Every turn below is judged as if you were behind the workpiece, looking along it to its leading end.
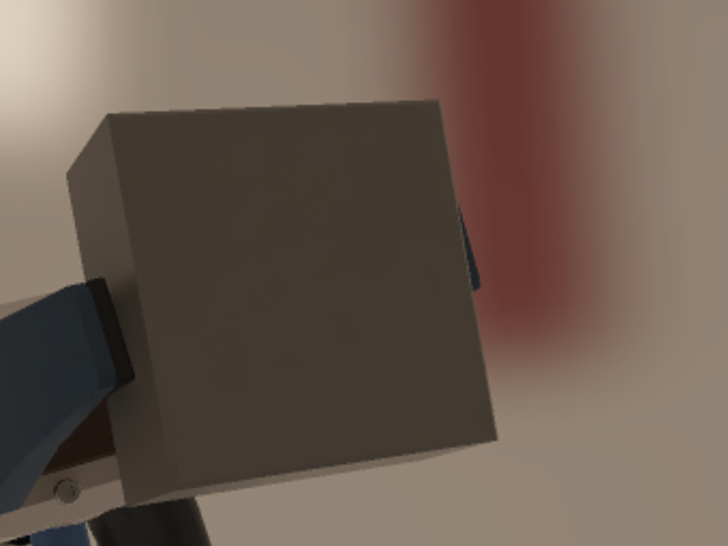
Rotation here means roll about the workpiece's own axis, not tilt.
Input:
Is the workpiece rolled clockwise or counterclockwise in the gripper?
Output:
Counterclockwise
